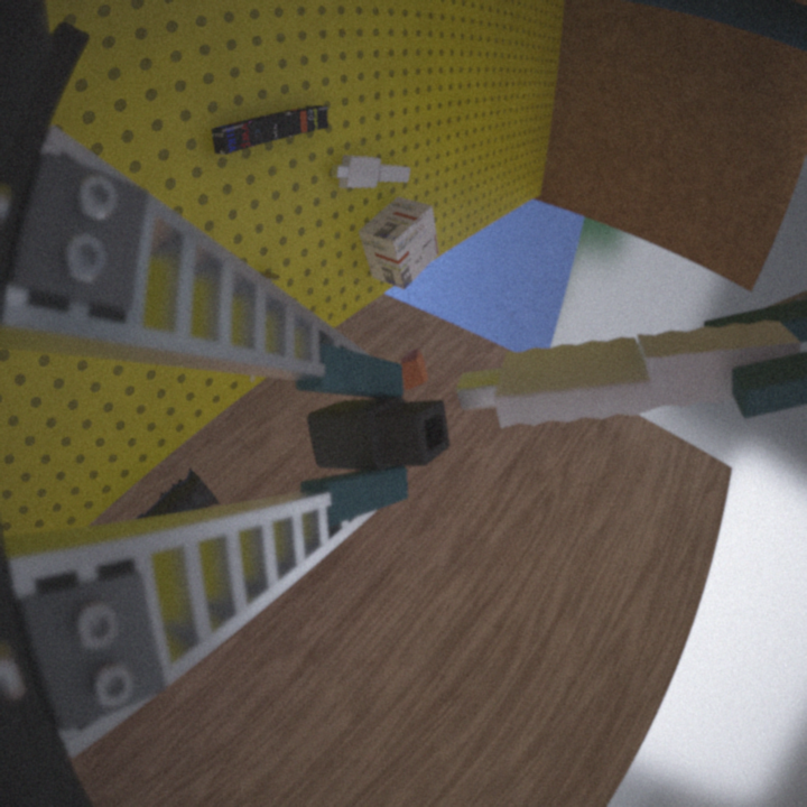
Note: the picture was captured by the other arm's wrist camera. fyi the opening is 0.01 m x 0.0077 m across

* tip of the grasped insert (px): [462, 391]
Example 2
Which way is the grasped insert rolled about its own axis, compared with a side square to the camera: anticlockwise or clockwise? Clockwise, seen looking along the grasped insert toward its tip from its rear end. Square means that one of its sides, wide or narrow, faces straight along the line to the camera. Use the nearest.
anticlockwise
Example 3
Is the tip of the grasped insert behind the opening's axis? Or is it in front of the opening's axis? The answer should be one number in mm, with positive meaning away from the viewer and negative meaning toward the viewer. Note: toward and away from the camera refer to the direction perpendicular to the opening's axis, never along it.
+5.2
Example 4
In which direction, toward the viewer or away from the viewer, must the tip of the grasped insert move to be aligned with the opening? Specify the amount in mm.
toward, 5.2 mm
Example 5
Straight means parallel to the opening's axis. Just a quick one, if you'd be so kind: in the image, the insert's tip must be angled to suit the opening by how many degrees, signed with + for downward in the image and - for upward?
-3°
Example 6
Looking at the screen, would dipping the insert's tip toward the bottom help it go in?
No
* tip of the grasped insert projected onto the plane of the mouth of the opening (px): [442, 392]
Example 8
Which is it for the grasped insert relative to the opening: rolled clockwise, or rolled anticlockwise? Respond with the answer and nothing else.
anticlockwise
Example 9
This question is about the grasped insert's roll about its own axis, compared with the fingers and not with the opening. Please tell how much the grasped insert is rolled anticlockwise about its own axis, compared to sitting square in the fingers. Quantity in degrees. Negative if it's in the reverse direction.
-5
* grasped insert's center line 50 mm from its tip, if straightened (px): [665, 378]
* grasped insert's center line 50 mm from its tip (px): [662, 369]
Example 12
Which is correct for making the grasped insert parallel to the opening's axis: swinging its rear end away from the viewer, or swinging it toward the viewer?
toward
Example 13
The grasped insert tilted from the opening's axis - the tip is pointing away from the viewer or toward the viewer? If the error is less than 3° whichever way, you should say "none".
toward
